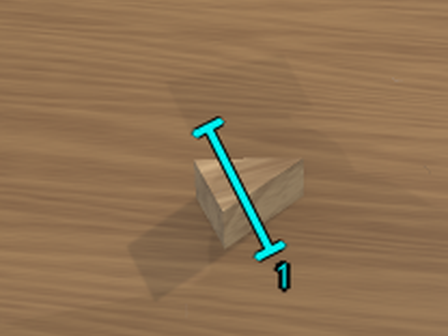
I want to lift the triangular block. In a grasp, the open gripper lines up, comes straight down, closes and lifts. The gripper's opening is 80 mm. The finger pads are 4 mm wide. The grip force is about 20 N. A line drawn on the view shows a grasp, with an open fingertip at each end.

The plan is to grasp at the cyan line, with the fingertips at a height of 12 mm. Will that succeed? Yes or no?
Yes
